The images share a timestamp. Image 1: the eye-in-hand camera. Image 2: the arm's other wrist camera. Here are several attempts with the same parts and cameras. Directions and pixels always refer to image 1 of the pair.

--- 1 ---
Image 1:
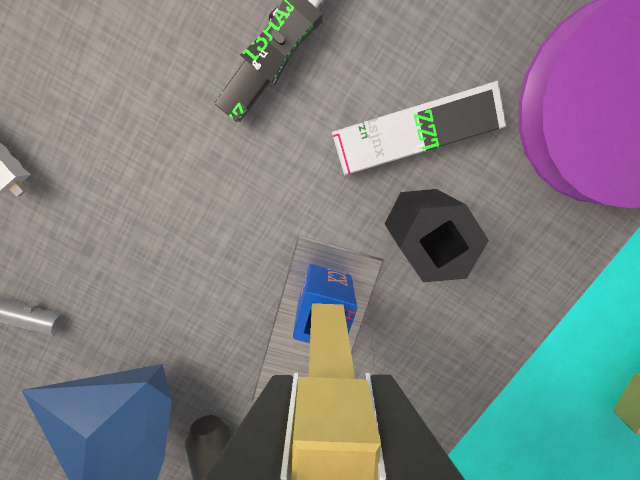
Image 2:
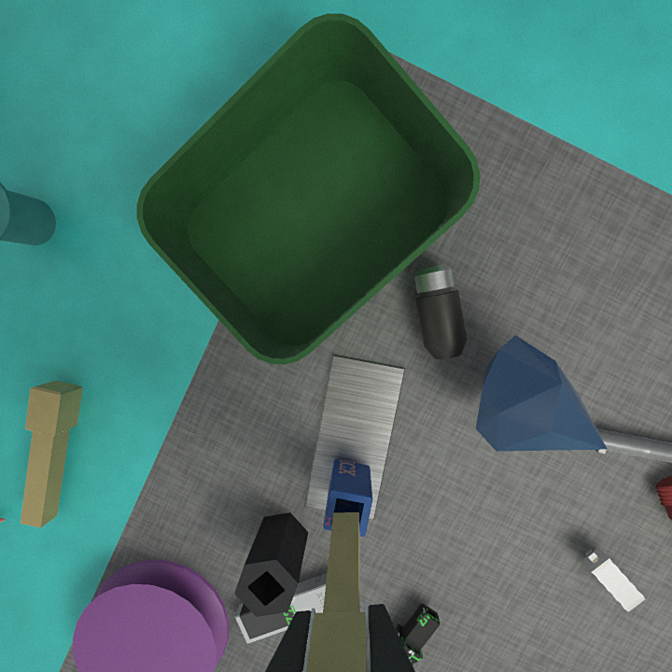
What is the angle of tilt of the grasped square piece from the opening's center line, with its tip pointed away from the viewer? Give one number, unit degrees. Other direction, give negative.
3
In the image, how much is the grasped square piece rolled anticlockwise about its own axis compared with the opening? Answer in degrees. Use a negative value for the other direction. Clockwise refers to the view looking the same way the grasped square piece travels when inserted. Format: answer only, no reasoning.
13
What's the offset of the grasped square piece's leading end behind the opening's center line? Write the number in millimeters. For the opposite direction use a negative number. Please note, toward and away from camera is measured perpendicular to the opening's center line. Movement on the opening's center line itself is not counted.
-3
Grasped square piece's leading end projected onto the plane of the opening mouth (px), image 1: [326, 315]
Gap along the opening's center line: 3 mm

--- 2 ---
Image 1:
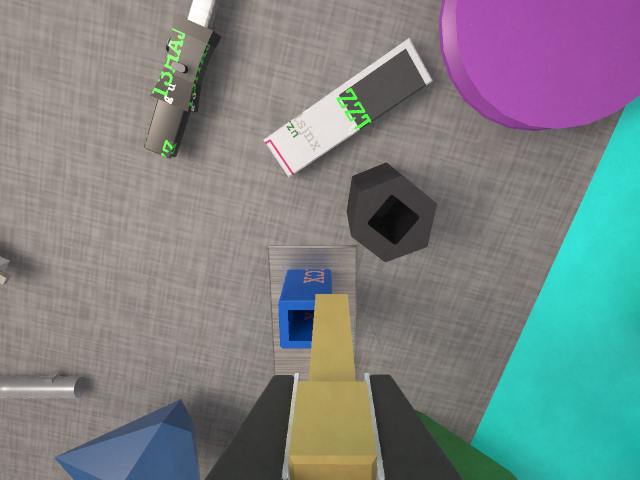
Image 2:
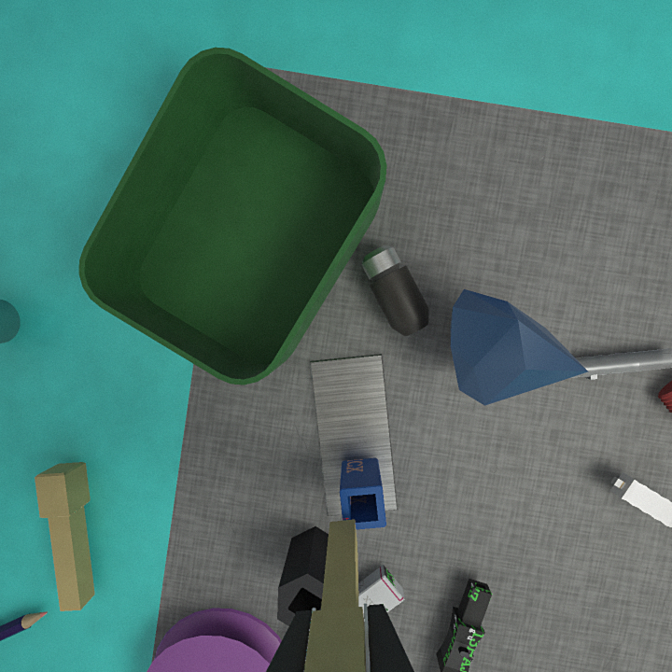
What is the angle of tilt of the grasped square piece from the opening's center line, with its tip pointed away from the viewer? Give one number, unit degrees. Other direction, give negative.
0
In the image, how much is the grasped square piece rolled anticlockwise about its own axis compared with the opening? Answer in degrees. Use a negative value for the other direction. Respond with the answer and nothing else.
0
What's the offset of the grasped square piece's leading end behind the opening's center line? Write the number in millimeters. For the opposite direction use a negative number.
-9
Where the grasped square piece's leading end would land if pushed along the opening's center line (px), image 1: [331, 304]
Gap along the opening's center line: 3 mm

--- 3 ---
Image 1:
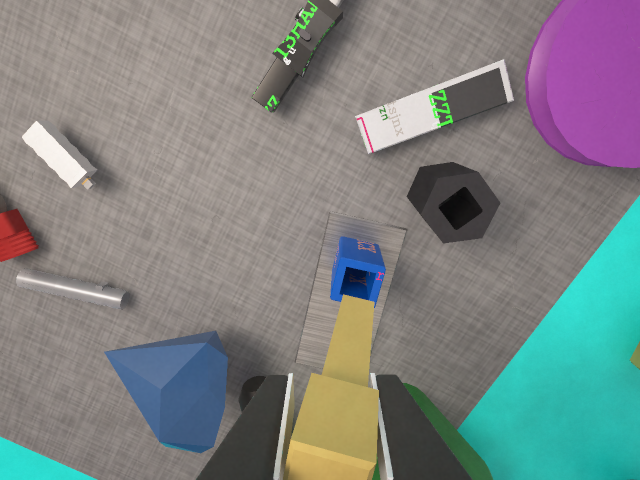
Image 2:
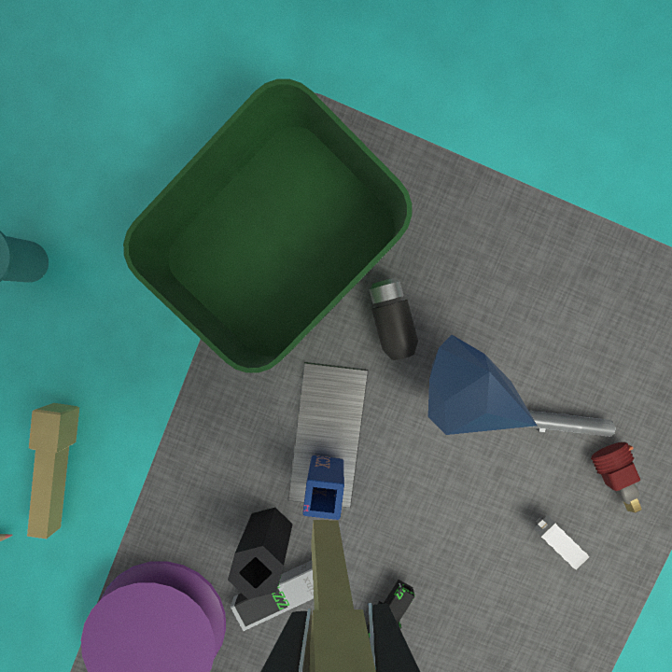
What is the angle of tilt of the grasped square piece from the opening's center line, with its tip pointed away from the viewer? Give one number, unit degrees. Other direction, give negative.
2
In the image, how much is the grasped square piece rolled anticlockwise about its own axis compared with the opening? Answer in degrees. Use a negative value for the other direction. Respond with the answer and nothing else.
2
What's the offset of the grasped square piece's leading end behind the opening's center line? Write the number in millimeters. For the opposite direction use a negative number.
-1
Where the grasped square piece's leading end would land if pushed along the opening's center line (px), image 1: [353, 282]
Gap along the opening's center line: 29 mm

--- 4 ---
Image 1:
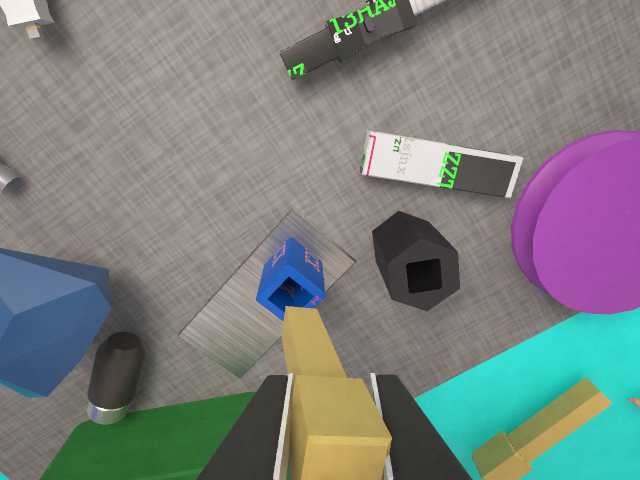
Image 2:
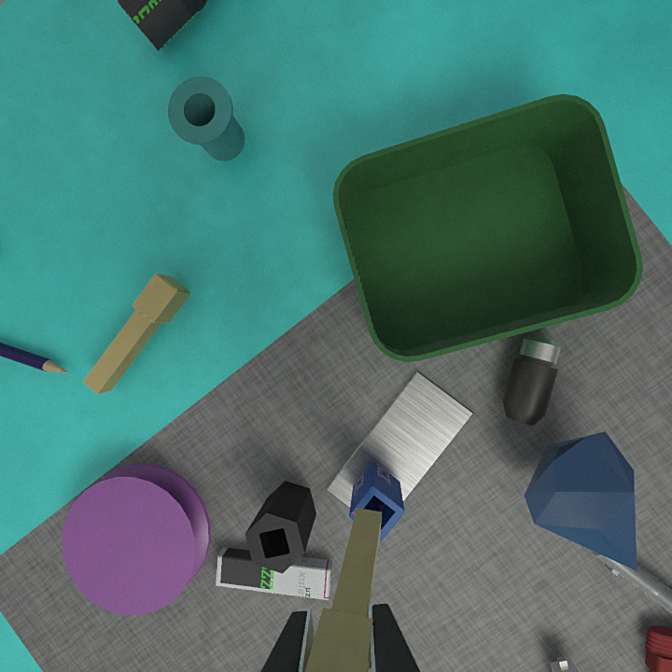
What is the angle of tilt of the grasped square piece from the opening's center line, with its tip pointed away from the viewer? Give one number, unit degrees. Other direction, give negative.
9
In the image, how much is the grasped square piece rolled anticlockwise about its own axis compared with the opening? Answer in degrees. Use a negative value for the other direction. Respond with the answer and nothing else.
33
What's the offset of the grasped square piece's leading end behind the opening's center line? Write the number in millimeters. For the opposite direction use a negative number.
3
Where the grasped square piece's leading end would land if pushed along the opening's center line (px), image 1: [299, 305]
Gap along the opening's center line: 13 mm
